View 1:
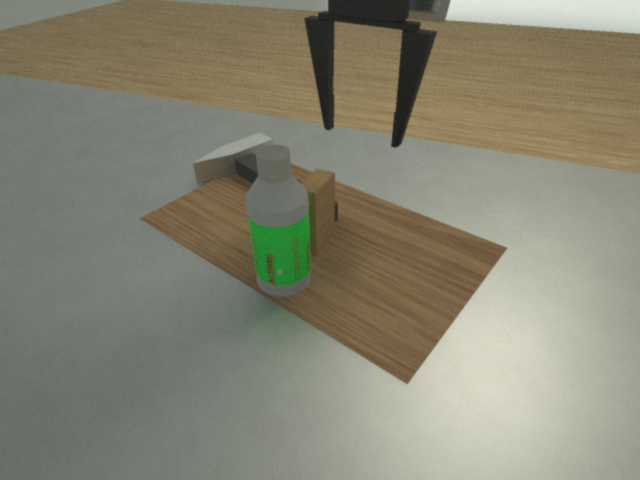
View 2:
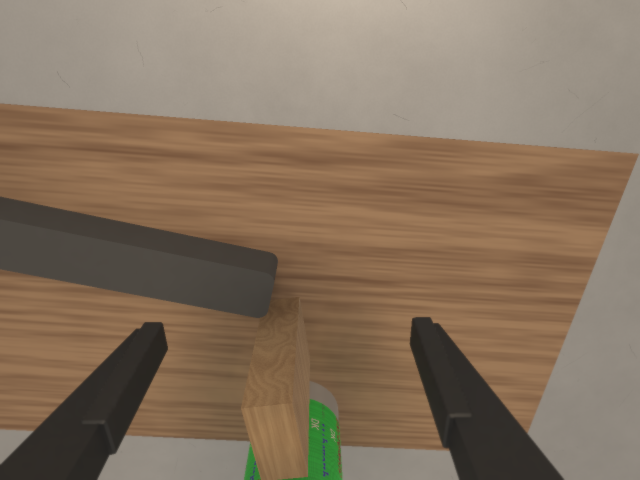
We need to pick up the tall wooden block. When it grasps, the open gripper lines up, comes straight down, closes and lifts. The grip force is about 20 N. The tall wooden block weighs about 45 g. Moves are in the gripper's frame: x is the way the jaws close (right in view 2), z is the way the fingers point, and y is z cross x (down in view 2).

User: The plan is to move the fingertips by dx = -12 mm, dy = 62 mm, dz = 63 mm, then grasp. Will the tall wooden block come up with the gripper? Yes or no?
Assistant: Yes

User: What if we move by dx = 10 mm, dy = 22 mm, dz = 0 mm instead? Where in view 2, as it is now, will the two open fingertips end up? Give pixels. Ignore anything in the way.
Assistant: (207, 389) and (435, 385)

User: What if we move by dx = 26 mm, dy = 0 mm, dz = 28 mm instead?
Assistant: (262, 286) and (466, 283)
